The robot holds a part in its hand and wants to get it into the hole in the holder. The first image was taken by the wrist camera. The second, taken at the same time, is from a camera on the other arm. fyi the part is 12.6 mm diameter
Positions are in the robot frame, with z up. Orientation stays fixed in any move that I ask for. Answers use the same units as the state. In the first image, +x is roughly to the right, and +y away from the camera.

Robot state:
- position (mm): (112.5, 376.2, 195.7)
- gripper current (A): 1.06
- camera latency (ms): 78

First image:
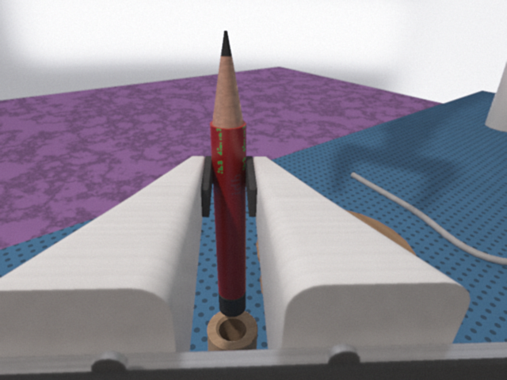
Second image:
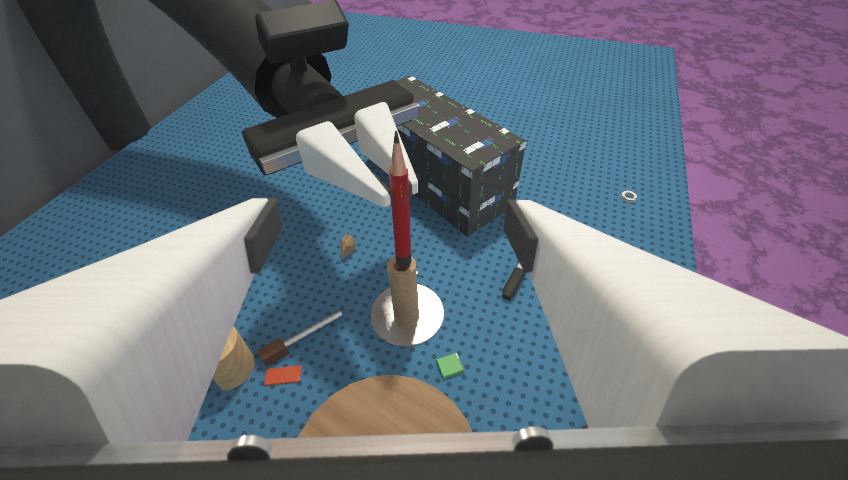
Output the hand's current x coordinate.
112.5 mm
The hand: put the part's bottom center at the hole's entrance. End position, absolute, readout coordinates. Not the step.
(112.7, 371.9, 187.4)
